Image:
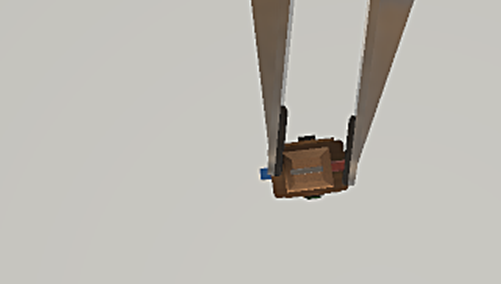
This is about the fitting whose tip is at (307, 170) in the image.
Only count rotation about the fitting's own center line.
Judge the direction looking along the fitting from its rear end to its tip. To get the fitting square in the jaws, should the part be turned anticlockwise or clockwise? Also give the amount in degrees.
anticlockwise, 14 degrees

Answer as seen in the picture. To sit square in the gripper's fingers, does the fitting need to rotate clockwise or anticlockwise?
clockwise

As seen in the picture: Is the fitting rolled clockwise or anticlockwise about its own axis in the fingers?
anticlockwise

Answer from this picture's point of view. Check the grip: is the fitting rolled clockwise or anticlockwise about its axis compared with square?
anticlockwise
